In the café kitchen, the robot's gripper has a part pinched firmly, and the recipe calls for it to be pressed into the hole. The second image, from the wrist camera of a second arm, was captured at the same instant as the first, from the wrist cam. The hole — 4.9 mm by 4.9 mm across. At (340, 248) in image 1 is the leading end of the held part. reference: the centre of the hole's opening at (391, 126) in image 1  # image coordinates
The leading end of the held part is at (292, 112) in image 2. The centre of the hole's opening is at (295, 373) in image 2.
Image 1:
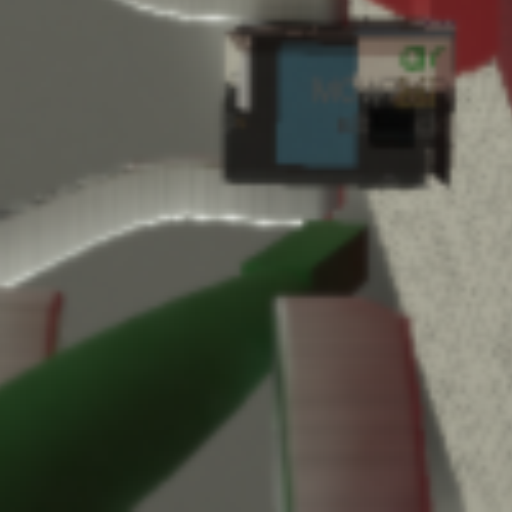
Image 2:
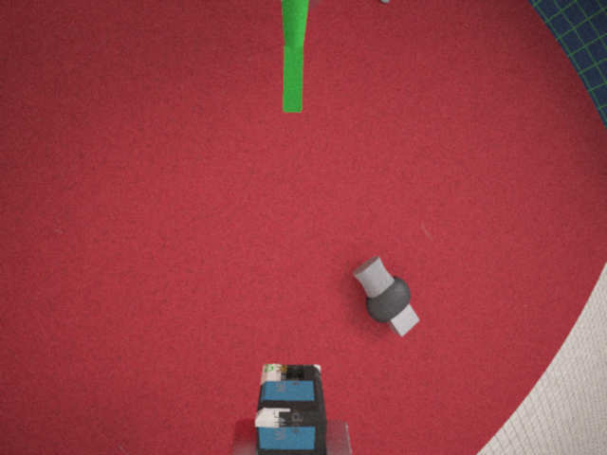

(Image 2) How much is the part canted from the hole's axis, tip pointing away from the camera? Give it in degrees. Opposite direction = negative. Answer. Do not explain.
10
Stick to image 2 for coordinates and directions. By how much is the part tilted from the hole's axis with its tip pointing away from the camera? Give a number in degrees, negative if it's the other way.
10
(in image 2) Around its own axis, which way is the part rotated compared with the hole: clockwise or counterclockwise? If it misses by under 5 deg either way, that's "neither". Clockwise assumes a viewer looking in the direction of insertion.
neither
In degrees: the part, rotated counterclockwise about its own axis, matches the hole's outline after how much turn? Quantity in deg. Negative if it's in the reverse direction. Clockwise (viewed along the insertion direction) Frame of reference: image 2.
0
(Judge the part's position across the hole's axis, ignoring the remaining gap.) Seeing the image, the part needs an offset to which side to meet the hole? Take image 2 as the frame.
The right
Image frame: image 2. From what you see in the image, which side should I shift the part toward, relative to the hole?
The right
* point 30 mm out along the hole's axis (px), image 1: (375, 174)
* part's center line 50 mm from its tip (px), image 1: (47, 459)
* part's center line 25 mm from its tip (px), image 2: (294, 12)
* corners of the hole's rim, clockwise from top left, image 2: (286, 368), (303, 368), (304, 378), (286, 377)
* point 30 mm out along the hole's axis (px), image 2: (296, 274)
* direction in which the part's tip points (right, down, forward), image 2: [-0.02, 0.94, 0.35]
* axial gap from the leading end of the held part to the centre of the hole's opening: 69.9 mm
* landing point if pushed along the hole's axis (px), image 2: (288, 373)
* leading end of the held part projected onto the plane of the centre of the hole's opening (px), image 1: (391, 109)
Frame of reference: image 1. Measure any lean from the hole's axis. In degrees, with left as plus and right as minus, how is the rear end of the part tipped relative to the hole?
+10°
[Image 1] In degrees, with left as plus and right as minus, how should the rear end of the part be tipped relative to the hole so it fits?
-10°
